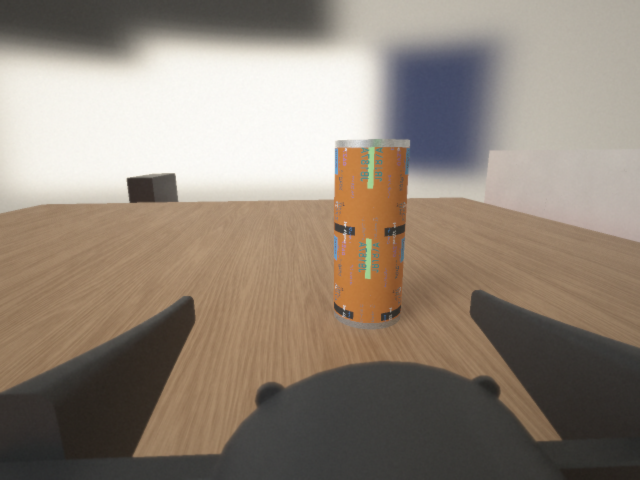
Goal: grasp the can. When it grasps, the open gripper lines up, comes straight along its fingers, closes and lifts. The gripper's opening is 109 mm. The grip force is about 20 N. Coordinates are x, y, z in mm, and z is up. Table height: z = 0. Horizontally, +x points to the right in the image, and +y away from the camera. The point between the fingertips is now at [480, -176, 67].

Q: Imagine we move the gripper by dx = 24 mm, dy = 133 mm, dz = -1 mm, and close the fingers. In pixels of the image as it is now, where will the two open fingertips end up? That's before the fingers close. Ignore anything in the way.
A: [286, 234] and [429, 232]

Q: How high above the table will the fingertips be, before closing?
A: 66 mm

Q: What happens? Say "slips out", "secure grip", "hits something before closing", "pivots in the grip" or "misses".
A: secure grip
